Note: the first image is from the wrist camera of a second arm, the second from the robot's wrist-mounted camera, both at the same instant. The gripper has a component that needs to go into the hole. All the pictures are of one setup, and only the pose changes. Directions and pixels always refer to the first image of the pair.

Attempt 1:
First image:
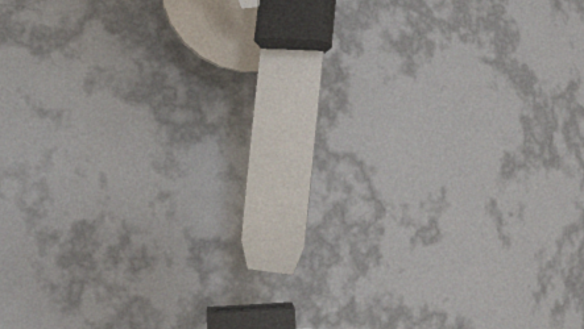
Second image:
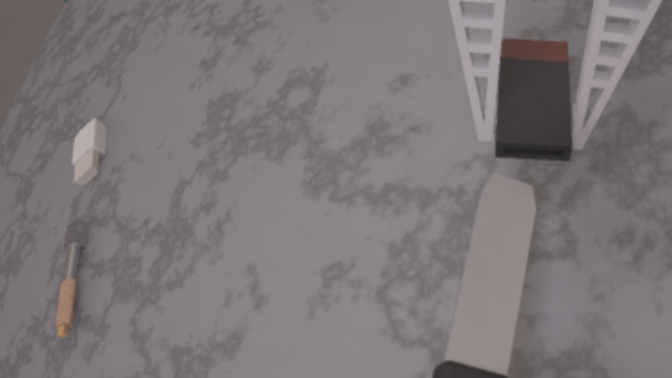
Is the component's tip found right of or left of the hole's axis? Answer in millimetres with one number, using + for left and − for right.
-6
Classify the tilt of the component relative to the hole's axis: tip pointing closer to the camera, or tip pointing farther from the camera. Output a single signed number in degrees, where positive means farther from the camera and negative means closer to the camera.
-2
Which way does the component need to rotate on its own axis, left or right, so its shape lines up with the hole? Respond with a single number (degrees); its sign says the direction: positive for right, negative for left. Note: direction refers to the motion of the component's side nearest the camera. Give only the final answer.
19
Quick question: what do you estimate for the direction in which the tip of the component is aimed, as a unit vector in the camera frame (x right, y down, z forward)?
[-0.10, 0.99, 0.07]

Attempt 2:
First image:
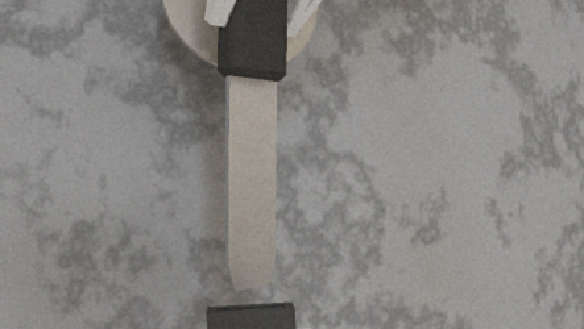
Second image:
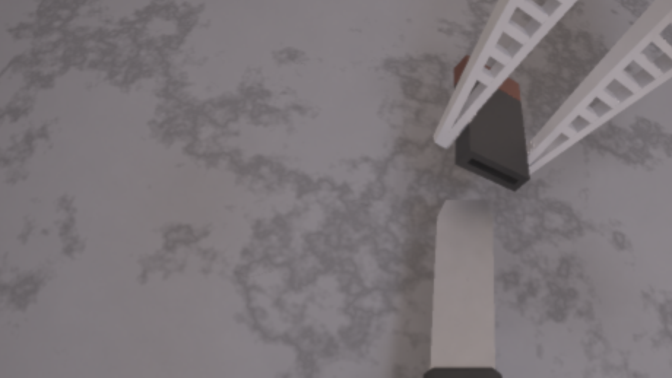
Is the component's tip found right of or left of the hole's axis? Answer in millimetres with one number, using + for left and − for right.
-1
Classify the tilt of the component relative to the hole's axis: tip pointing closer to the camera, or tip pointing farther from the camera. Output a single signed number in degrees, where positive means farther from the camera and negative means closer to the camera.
0
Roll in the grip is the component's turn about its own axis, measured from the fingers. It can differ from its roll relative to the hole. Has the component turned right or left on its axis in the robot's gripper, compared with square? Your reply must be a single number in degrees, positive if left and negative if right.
0
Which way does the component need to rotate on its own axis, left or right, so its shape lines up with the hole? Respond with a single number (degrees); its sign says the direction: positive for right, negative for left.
-37
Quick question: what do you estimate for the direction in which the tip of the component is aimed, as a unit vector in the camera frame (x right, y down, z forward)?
[-0.01, 0.99, 0.11]
